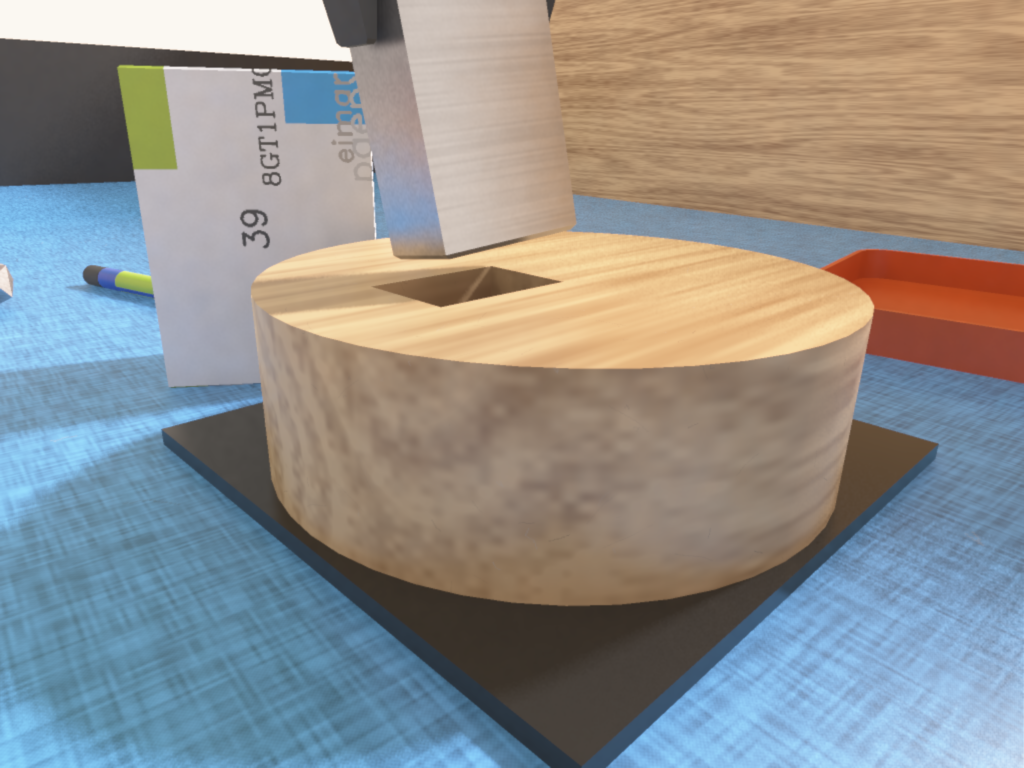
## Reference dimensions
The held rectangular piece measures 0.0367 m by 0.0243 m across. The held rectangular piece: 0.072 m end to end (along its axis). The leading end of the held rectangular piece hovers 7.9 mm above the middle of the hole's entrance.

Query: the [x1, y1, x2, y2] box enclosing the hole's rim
[370, 265, 563, 307]
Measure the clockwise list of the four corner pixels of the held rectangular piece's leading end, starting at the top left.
x=401, y=259, x=515, y=232, x=570, y=230, x=448, y=259
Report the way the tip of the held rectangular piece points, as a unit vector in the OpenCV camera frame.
[0.16, 0.94, 0.28]
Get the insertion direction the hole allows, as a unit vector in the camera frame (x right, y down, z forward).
[-0.02, 0.94, 0.35]
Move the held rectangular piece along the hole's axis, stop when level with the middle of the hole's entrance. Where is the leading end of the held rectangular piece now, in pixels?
x=485, y=277
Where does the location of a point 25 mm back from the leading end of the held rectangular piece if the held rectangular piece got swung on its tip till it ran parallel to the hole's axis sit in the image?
x=486, y=133
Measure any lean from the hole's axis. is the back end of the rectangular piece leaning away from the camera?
yes
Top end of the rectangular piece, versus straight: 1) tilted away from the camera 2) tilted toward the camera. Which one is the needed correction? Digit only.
2
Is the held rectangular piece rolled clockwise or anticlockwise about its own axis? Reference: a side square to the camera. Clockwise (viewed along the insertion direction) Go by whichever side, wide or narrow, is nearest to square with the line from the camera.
Anticlockwise
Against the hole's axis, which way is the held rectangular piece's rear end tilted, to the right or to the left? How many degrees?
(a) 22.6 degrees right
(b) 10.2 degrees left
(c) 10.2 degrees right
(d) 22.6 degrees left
b
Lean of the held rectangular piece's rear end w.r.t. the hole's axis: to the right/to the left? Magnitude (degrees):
10.2 degrees left
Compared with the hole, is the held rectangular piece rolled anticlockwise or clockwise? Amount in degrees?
7.9 degrees clockwise
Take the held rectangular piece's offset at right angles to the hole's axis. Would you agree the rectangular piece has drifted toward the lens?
No
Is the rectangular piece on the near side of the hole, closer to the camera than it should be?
No
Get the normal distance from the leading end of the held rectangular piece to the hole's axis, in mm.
8
